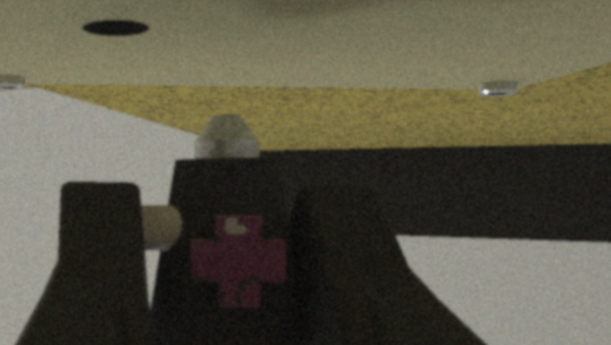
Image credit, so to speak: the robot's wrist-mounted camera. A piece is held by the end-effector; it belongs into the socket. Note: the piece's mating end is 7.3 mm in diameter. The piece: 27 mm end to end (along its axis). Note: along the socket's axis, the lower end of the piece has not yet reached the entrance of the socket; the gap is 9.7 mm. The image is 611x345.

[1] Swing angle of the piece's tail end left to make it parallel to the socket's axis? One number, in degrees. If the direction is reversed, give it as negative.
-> 1
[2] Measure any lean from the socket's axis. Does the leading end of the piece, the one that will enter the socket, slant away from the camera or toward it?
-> toward
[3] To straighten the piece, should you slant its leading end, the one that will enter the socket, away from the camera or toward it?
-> away
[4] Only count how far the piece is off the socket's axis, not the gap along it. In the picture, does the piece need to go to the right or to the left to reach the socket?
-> It needs to go to the left.
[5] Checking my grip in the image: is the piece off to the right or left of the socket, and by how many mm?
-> Right, 13 mm
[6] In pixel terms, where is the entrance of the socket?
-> (115, 28)
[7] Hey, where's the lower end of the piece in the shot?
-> (226, 115)
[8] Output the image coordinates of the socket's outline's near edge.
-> (113, 19)
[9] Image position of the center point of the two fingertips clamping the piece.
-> (212, 216)
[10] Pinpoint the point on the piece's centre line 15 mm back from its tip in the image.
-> (225, 245)
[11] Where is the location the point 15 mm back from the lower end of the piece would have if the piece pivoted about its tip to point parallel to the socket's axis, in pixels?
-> (222, 245)
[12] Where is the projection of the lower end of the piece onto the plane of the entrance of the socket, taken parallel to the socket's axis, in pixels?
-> (229, 29)
